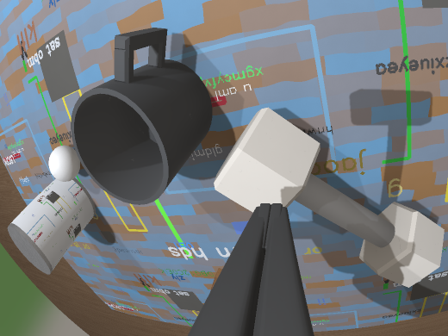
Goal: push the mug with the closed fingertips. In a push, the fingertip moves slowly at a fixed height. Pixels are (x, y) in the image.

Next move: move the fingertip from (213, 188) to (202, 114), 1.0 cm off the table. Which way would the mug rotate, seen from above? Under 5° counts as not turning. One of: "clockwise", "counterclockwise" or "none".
counterclockwise
